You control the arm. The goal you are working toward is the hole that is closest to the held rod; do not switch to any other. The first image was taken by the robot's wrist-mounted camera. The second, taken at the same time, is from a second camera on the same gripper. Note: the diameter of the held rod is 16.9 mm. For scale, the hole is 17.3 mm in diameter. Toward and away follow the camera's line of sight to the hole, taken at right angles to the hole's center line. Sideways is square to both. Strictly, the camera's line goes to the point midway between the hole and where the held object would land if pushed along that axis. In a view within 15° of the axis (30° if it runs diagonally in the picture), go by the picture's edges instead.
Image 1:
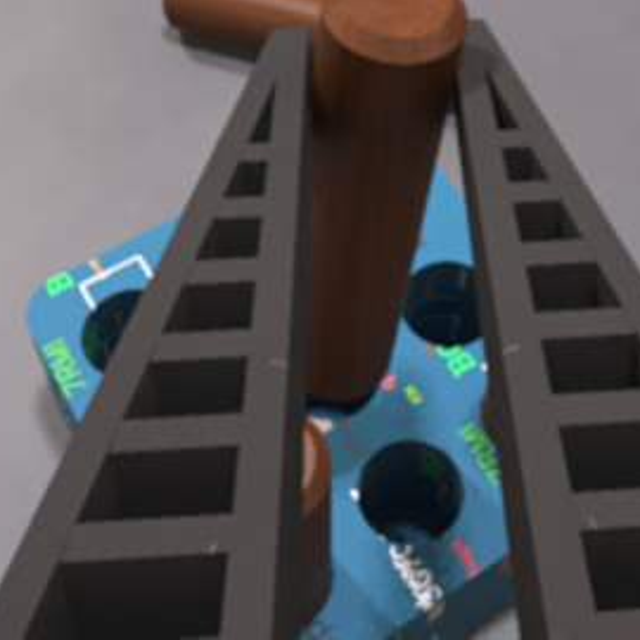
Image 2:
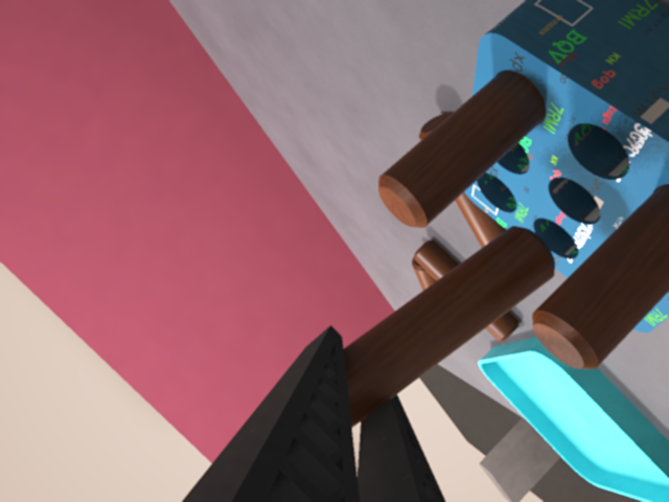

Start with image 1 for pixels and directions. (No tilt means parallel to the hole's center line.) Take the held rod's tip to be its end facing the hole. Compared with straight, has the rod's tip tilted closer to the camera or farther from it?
Closer to the camera.
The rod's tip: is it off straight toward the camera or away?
Toward, by 5.4°.
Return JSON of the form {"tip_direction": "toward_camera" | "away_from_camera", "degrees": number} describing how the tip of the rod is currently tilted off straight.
{"tip_direction": "toward_camera", "degrees": 5.4}
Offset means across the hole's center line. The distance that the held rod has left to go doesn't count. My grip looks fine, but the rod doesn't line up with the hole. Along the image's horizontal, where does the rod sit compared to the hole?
To the right of it.
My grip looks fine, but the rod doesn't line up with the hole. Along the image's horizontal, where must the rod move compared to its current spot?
To the left of it.
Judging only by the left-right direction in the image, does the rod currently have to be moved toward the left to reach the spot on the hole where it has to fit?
Yes
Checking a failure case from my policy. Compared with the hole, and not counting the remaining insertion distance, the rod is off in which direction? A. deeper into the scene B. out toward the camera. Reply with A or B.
B
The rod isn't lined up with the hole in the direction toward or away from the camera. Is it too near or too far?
Too near
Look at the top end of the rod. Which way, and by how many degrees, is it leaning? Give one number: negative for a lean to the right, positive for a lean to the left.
-5.5°
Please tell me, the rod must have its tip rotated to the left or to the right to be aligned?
To the right.
